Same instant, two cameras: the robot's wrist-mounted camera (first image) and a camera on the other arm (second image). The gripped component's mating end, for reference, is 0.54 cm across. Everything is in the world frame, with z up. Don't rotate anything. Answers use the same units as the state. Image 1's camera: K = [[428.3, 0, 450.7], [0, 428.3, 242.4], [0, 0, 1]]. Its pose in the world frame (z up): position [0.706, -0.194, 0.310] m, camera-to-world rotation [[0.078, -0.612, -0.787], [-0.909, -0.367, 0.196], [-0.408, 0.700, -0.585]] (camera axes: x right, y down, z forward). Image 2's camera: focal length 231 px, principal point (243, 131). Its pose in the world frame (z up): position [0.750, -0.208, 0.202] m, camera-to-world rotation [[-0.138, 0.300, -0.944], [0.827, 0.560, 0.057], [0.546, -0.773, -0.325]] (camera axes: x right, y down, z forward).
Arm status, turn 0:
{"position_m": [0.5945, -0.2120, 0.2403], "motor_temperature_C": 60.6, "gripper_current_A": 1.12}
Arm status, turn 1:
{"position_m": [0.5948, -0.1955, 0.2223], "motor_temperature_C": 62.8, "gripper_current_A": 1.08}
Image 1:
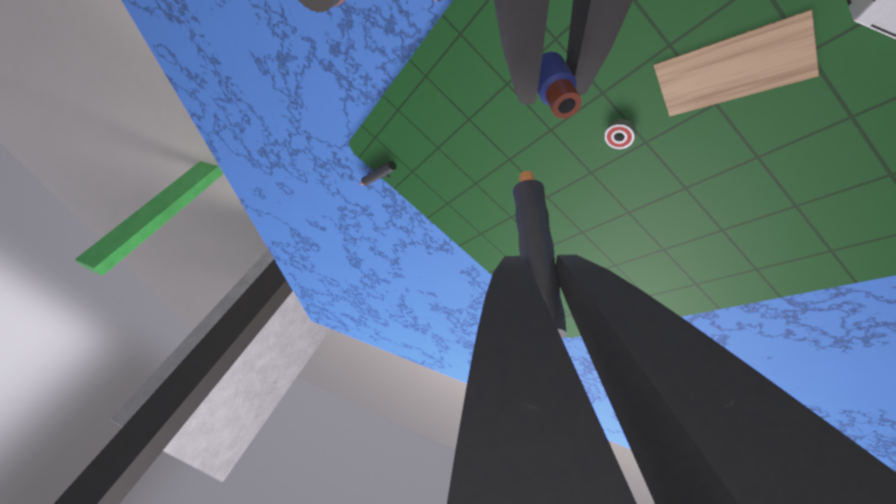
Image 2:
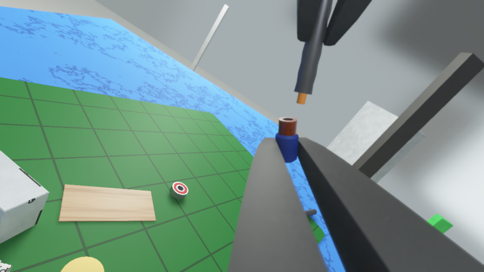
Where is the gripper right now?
[0.5948, -0.1955, 0.2223]
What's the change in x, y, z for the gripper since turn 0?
[0.0003, 0.0165, -0.0180]
